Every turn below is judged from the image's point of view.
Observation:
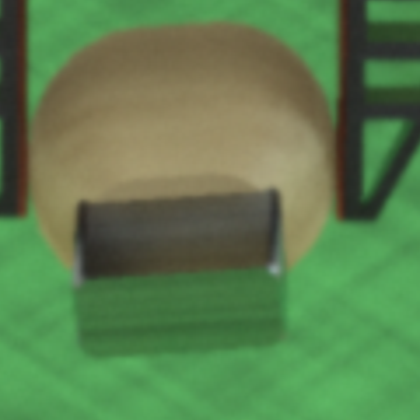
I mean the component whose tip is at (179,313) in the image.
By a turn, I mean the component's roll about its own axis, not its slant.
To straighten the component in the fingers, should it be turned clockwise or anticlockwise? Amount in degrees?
5.0 degrees clockwise
